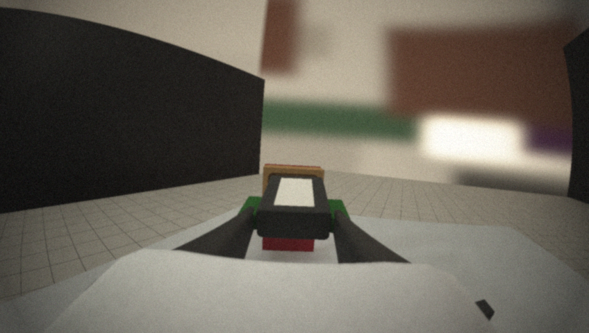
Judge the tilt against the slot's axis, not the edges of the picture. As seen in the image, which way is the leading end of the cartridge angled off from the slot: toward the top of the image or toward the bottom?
top

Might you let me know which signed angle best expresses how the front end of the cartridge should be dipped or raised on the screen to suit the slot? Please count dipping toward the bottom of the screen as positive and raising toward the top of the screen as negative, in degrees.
+10°

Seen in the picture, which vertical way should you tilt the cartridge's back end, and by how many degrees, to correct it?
Up, 10°

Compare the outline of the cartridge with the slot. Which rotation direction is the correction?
Clockwise

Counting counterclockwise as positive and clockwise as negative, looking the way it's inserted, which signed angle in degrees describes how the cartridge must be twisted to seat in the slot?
-2°

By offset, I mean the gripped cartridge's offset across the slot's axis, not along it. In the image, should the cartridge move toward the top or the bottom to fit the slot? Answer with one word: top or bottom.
bottom

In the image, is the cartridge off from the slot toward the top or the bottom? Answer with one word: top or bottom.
top

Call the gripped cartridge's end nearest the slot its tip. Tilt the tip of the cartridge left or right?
Left

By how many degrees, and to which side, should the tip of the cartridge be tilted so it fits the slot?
5° to the left

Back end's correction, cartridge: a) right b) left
a
